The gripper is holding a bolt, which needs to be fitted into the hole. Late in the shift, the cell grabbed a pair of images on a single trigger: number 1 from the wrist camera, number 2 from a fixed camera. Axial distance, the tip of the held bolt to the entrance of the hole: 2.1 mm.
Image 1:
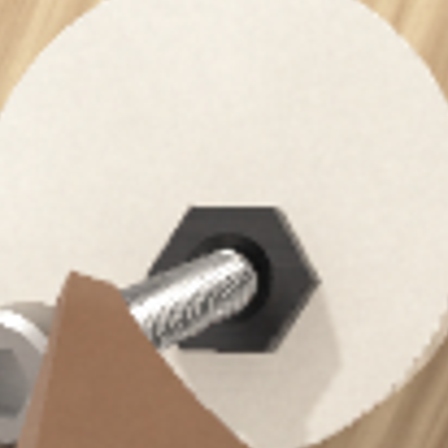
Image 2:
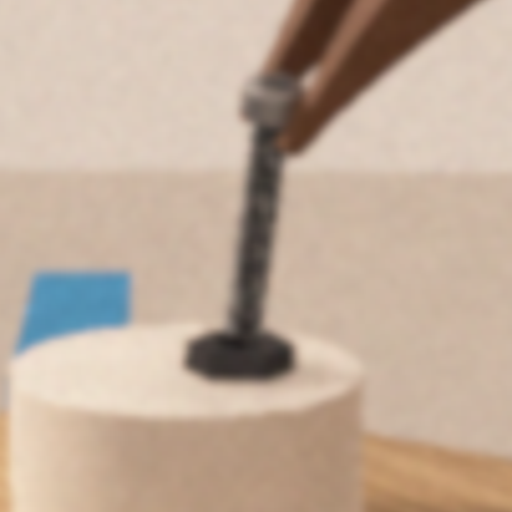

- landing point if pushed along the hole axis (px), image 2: (242, 340)
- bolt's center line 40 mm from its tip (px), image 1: (65, 353)
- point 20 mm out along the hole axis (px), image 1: (180, 274)
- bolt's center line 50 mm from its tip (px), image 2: (274, 92)
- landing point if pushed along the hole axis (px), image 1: (231, 281)
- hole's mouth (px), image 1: (226, 279)
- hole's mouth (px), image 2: (239, 340)
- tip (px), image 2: (243, 329)
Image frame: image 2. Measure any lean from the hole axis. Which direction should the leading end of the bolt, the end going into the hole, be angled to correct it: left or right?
right
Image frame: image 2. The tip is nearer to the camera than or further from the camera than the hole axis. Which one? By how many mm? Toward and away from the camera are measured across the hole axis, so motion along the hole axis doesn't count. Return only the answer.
0 mm
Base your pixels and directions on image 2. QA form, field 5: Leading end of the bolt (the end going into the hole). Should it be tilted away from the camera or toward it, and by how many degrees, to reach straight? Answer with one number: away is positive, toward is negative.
-12°
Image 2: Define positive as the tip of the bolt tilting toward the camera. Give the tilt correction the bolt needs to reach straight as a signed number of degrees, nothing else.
12
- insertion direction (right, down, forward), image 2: [0.00, 0.97, 0.23]
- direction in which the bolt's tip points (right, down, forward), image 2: [-0.10, 0.89, 0.43]
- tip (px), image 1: (227, 281)
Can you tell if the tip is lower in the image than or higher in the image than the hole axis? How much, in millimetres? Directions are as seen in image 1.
0 mm
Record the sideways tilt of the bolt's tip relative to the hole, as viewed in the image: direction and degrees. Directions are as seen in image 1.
Right, 8°
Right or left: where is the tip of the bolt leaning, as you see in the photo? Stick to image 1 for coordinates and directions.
right
